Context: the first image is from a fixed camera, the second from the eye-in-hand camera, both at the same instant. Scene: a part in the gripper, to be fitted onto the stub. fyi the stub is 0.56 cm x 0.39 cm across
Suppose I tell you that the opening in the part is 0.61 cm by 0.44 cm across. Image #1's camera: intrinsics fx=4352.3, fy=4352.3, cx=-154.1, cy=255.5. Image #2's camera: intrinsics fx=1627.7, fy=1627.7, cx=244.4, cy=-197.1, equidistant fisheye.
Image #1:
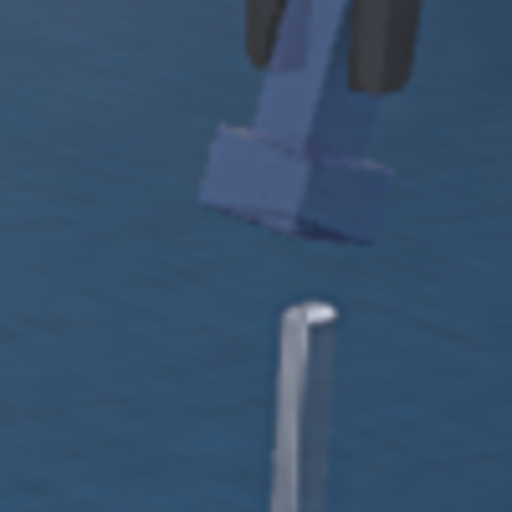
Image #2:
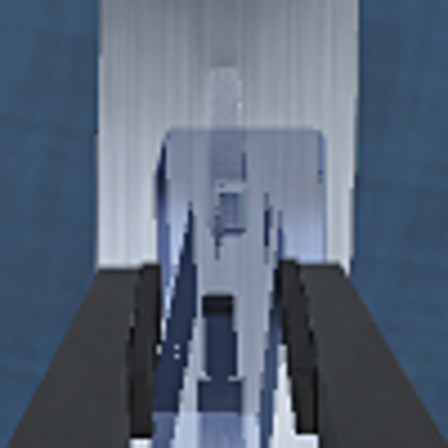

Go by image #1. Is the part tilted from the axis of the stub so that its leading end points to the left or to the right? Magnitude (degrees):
left, 12°
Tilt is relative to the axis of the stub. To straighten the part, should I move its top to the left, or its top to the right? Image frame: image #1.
Top to the left
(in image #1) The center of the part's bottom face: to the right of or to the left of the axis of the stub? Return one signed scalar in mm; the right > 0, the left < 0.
-3.3
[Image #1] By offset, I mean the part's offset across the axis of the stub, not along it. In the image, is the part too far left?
Yes
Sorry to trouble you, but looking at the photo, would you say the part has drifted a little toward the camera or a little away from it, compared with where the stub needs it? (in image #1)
toward
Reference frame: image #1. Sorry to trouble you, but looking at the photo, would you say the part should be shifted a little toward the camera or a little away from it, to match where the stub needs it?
away
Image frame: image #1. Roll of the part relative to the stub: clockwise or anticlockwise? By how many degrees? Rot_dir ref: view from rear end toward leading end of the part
anticlockwise, 2°
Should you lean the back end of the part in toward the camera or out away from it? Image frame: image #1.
toward
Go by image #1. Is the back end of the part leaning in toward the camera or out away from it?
away
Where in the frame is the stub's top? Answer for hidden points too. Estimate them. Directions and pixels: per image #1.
(310, 307)
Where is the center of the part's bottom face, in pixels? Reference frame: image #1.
(286, 224)
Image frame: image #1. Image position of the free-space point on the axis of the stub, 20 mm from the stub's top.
(321, 136)
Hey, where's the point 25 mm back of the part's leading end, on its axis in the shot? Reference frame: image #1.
(345, 11)
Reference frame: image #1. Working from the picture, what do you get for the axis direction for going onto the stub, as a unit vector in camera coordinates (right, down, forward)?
[-0.03, 0.97, 0.25]
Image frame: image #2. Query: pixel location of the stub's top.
(229, 211)
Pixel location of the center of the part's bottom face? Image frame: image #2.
(246, 204)
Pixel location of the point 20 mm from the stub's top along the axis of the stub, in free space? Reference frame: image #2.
(232, 272)
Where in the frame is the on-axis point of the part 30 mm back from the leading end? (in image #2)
(219, 385)
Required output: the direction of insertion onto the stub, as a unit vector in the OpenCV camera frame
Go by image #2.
[-0.02, -0.02, 1.00]
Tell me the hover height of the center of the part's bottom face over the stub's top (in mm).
10.0 mm
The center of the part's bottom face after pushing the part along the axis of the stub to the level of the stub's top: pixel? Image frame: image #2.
(243, 177)
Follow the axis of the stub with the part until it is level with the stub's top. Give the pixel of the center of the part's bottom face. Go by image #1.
(281, 309)
